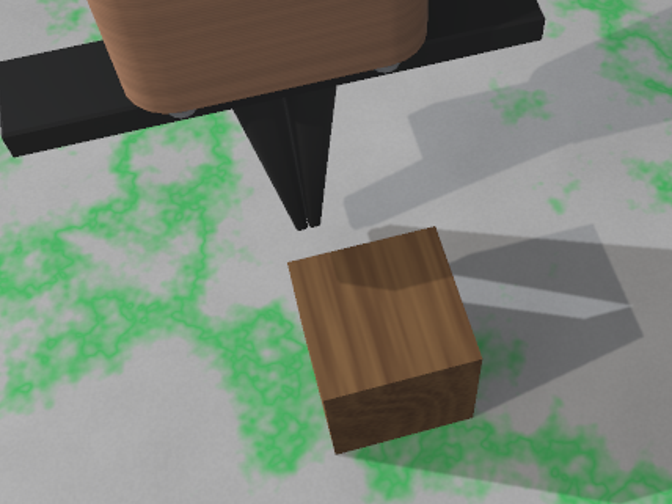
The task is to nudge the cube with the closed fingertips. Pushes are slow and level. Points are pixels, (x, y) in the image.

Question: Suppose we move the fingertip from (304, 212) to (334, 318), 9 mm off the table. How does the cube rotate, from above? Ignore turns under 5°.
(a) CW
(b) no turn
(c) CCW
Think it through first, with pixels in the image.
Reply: In the image, it goes mostly down.
The center of mass is at (384, 343). Projected to the push's height, it's at (384, 355).
The push's line passes left of the center of mass.
Pushing down, left of the center of mass, turns it counterclockwise.
Answer: c
